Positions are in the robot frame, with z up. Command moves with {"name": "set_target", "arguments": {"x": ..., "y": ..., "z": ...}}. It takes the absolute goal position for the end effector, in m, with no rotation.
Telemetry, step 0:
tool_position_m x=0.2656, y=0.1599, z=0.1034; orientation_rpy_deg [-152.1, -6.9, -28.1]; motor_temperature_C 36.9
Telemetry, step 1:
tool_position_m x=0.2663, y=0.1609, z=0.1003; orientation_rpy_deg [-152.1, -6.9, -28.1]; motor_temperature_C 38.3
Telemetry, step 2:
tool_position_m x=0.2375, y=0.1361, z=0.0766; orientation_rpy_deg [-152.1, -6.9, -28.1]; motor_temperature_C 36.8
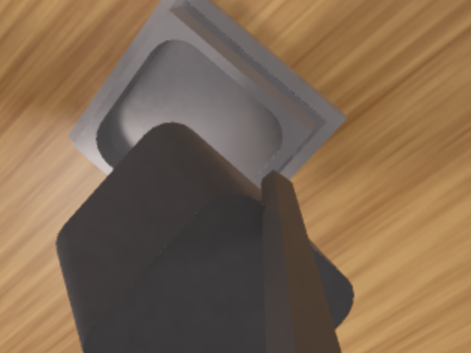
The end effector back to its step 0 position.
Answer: {"name": "set_target", "arguments": {"x": 0.2656, "y": 0.1599, "z": 0.1034}}

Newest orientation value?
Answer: [-152.1, -6.9, -28.1]
